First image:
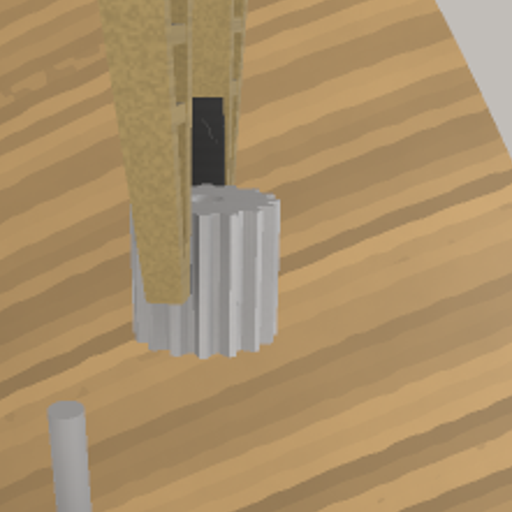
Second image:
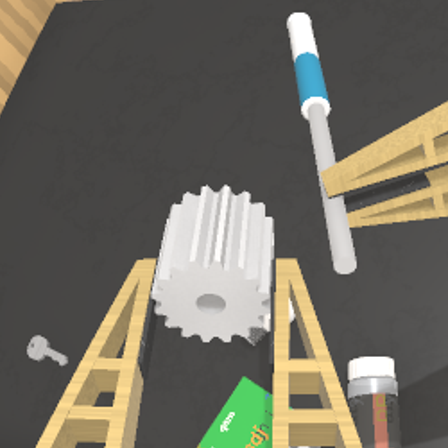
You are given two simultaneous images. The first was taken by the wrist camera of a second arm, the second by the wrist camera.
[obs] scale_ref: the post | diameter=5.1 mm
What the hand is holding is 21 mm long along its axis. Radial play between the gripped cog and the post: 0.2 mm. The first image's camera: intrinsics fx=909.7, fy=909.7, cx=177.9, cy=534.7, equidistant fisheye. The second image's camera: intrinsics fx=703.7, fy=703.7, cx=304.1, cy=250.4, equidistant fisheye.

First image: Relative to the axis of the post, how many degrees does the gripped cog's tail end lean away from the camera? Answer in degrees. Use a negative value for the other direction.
5

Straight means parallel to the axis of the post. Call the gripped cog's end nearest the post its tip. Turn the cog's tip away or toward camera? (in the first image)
away

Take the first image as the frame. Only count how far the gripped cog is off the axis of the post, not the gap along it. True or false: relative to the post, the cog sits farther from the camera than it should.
True
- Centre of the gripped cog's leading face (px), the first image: (205, 331)
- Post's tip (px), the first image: (65, 409)
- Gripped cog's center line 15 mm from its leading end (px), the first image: (204, 239)
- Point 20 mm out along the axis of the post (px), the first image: (56, 272)
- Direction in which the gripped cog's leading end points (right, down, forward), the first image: [0.01, 0.83, 0.55]
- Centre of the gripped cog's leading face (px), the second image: (220, 228)
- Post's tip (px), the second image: (345, 265)
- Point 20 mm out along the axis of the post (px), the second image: (357, 332)
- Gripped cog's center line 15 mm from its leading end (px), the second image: (213, 279)
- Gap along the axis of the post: 1.0 mm
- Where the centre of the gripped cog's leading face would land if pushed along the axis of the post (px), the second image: (220, 225)
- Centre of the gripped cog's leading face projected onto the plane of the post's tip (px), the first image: (204, 337)

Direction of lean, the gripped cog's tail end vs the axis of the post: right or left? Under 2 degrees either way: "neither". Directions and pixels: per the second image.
Left

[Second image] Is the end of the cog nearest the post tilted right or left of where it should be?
right
